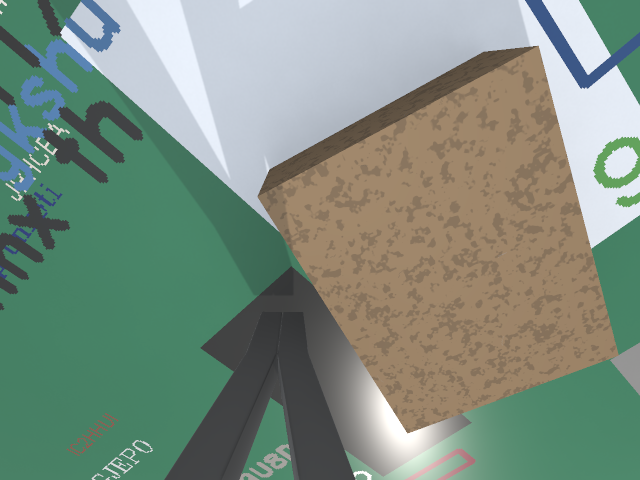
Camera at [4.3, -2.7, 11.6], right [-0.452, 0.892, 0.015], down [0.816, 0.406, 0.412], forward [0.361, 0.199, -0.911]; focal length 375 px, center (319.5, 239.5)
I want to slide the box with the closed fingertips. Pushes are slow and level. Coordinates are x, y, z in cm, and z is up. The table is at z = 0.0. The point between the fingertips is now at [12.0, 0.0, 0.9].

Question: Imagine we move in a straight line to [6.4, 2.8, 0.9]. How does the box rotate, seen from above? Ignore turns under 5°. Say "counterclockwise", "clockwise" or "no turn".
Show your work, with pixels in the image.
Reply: The push goes from [282, 324] to [440, 225].
In the image, it goes mostly right.
The center of mass is at [441, 261]. Projected to the push's height, it's at [437, 254].
The push's line passes above the center of mass.
Pushing right, above the center of mass, turns it clockwise.
Answer: clockwise

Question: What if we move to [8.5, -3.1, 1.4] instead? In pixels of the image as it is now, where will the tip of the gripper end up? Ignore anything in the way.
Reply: [233, 207]

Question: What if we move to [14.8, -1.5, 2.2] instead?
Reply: [203, 394]

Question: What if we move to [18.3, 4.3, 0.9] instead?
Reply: [312, 466]
